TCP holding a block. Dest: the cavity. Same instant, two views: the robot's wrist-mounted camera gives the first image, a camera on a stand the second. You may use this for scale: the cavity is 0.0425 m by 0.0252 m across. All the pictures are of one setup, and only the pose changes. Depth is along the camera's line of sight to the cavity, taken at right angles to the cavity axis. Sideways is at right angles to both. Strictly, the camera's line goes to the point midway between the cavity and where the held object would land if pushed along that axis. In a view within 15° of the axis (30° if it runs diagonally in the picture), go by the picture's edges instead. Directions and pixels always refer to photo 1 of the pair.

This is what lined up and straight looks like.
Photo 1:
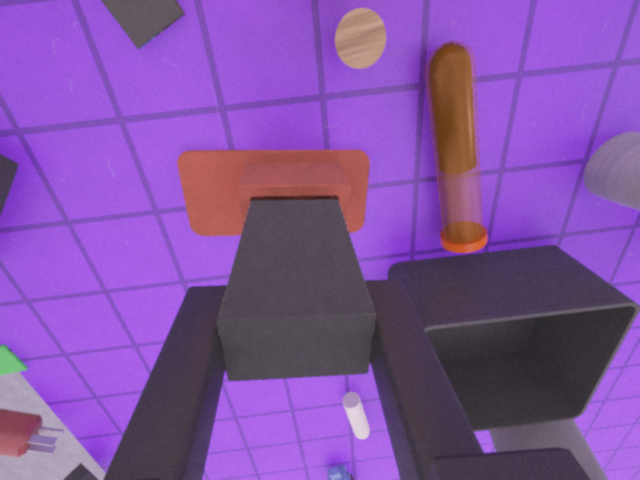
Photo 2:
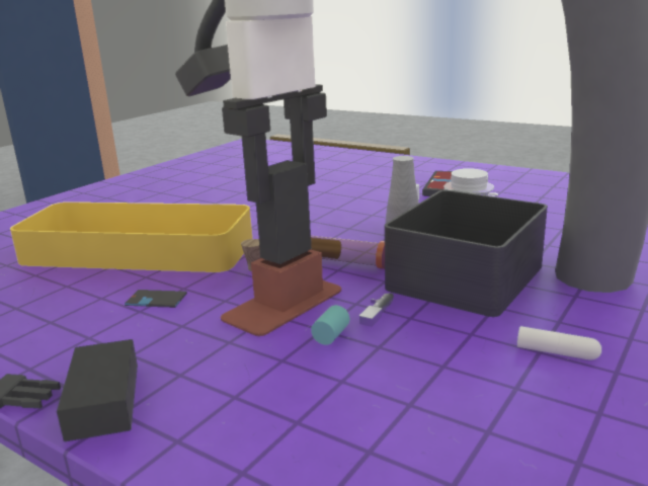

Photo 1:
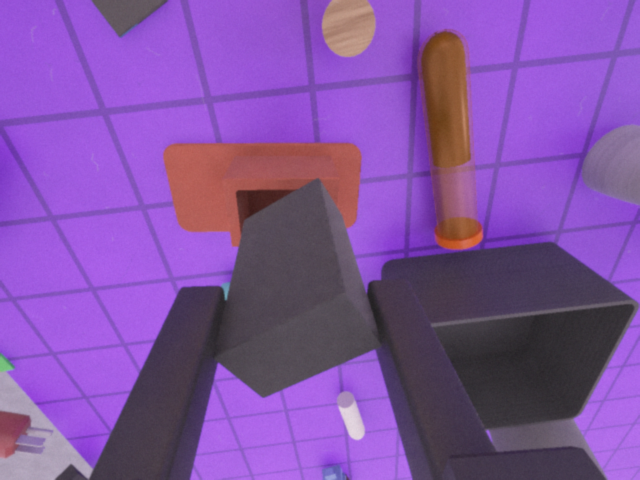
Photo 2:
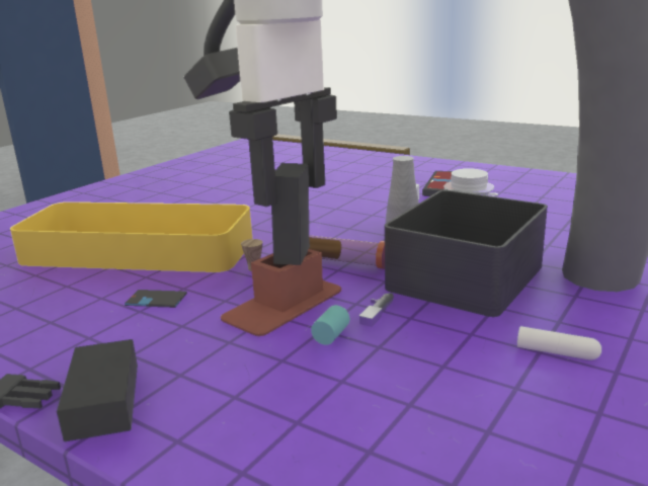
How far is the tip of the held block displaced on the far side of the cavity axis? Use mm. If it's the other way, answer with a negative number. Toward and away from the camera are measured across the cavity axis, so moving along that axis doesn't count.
2
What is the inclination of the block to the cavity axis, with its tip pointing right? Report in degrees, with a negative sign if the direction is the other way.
-1
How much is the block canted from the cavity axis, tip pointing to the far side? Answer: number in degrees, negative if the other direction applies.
-2
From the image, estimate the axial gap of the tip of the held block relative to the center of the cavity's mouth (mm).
1 mm

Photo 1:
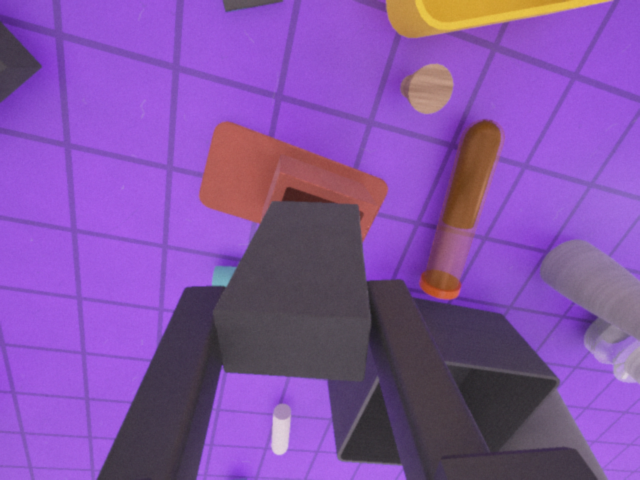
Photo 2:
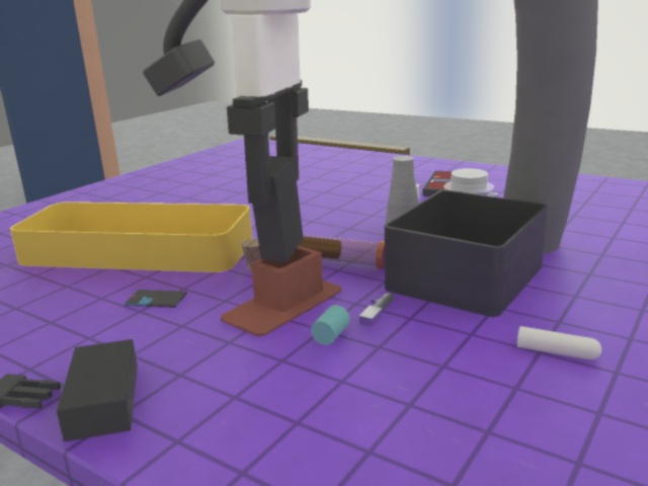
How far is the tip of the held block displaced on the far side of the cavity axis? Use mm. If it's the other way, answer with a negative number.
-2
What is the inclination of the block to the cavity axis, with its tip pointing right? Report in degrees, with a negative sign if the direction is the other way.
9
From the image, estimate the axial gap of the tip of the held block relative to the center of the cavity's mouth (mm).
9 mm

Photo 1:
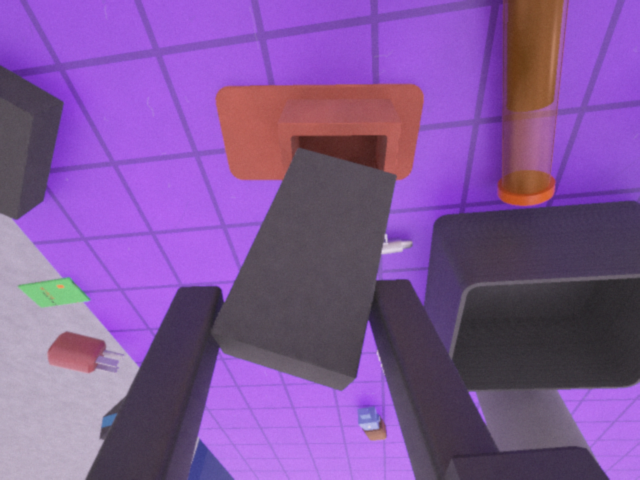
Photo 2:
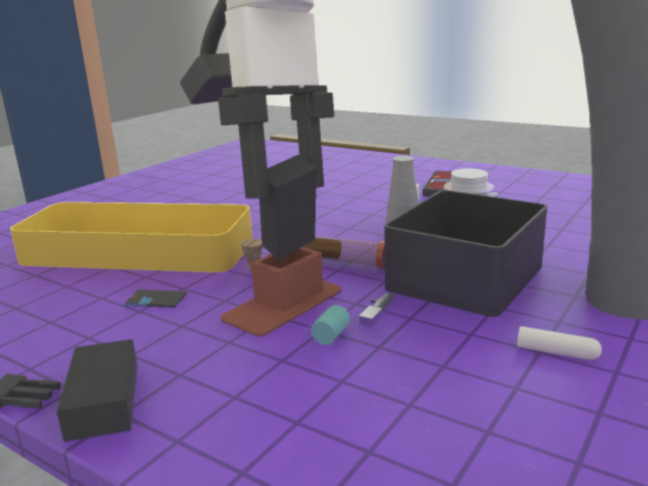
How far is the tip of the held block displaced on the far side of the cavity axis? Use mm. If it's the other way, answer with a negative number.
2
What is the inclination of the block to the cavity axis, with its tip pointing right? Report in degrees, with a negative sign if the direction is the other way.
15
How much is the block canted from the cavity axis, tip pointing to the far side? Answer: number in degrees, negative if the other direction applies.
-17
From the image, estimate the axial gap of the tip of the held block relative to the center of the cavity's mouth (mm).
14 mm

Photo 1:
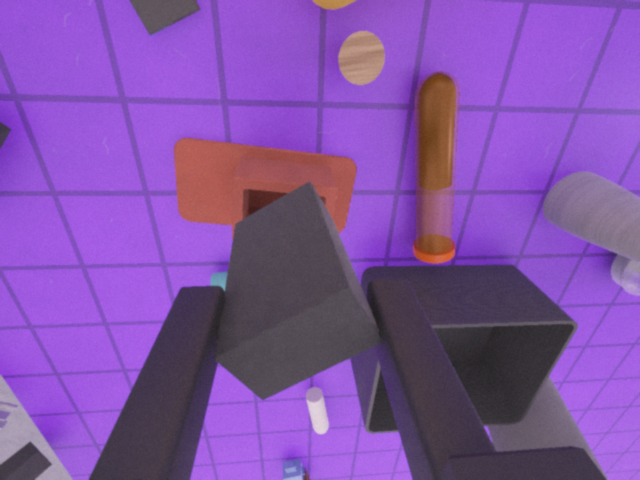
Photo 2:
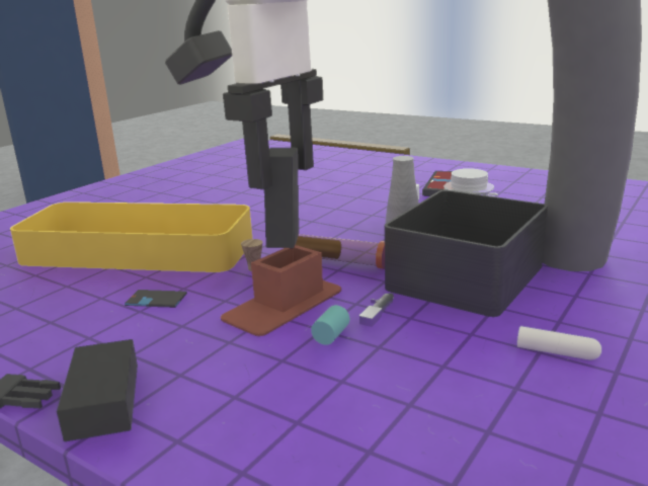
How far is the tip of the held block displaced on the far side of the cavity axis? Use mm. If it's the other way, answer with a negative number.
-3
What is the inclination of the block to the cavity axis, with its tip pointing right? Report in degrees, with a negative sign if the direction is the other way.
-4
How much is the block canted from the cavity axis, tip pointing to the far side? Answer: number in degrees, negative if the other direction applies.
0
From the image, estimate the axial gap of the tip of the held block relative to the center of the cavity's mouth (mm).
15 mm

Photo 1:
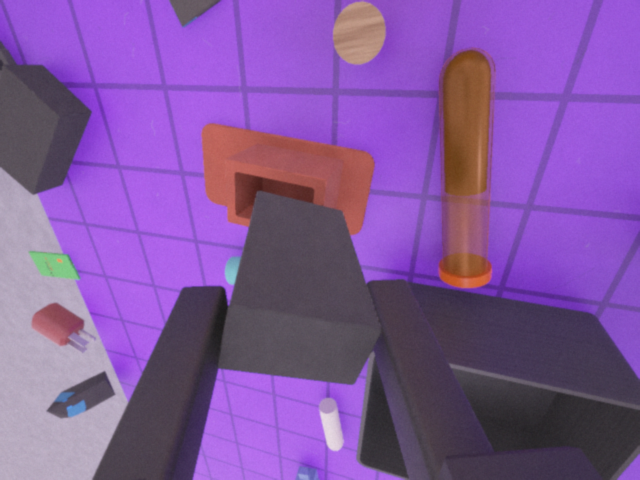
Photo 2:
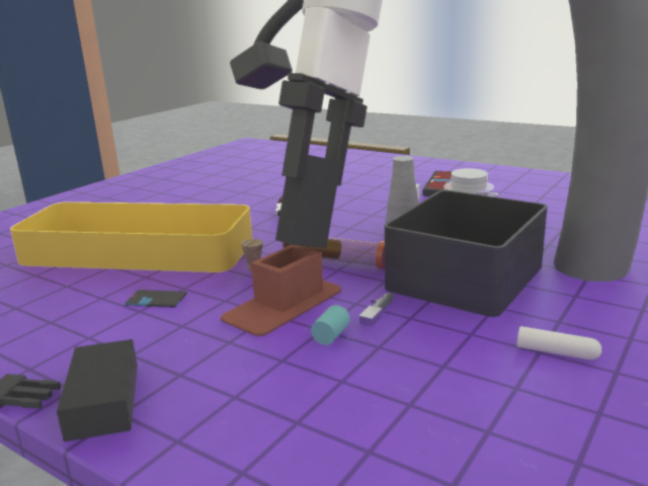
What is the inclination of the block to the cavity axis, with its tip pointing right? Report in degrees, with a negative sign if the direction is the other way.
-16
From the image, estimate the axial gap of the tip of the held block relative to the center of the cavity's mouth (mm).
8 mm
